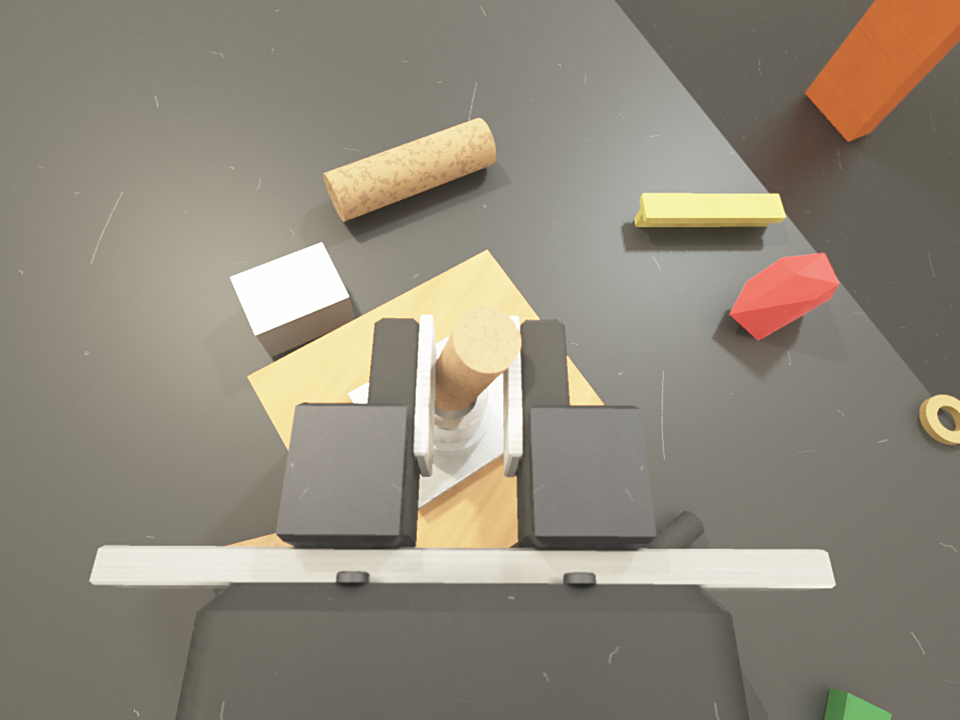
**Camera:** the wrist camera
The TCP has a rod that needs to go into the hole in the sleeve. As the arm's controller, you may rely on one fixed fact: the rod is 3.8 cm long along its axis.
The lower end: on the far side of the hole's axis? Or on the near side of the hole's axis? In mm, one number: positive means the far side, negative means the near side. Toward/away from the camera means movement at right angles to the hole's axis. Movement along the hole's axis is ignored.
0.8

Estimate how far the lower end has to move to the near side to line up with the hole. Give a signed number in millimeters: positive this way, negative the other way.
0.8

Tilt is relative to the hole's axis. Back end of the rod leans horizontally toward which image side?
Right

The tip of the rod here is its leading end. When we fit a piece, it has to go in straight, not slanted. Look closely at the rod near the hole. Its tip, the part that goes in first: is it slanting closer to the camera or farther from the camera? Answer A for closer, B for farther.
B
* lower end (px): (452, 386)
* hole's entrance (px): (451, 393)
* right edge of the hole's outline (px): (477, 396)
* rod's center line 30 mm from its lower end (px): (478, 351)
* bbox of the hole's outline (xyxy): [424, 369, 477, 419]
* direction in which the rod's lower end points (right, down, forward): [-0.21, 0.26, 0.94]
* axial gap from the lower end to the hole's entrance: 3.2 mm
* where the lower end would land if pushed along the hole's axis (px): (451, 390)
